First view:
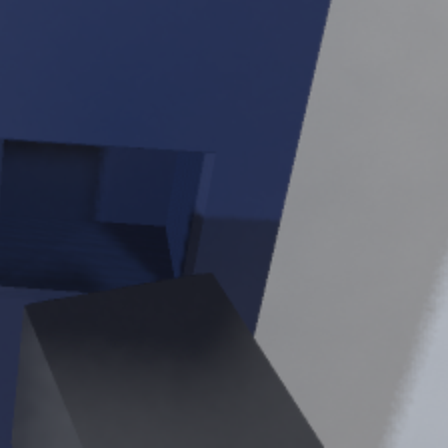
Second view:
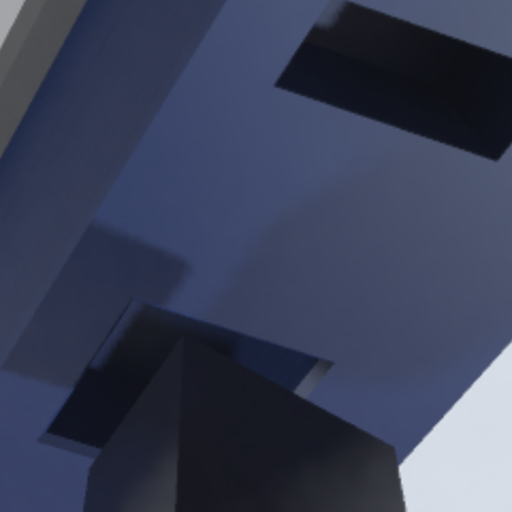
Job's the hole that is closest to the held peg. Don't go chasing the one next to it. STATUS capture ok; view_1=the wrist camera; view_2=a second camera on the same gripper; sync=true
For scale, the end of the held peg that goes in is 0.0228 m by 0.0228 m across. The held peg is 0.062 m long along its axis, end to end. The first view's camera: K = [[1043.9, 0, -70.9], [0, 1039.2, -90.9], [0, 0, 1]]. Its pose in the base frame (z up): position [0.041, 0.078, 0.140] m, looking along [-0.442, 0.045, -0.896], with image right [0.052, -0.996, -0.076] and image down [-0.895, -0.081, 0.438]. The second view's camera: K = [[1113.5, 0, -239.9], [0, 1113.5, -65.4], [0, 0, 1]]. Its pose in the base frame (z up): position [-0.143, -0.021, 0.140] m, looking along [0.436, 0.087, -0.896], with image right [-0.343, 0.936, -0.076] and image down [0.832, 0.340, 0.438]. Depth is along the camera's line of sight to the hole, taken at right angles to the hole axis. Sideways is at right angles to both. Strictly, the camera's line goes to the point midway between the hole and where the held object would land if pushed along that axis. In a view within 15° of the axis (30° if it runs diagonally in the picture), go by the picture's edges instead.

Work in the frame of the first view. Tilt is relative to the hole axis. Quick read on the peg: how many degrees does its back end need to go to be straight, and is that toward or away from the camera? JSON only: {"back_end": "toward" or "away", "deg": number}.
{"back_end": "toward", "deg": 3}

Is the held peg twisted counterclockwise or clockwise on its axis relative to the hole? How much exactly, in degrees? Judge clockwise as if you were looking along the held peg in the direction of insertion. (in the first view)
0°

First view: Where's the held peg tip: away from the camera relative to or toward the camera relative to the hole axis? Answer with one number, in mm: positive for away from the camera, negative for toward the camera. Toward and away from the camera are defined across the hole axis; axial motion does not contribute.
7.4

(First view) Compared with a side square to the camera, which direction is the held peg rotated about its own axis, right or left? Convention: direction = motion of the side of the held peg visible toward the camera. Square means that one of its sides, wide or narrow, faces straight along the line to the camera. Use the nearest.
right

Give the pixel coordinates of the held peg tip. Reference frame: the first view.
(105, 351)

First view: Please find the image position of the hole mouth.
(94, 228)

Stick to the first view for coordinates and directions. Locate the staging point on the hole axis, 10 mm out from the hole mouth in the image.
(100, 288)

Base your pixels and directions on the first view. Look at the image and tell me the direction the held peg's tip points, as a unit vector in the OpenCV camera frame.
[-0.24, -0.44, 0.87]

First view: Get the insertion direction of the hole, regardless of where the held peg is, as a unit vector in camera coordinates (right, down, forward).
[0.08, -0.44, 0.90]

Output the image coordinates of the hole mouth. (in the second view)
(180, 403)

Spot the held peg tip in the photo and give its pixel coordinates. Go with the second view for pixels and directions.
(232, 450)

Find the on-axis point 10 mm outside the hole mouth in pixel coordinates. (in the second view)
(203, 473)

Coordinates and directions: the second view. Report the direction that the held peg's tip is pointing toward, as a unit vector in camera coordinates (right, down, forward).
[0.36, -0.31, 0.88]

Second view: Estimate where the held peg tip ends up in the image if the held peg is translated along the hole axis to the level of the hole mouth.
(200, 361)

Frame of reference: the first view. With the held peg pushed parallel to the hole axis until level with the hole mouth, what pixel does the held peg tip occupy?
(98, 271)
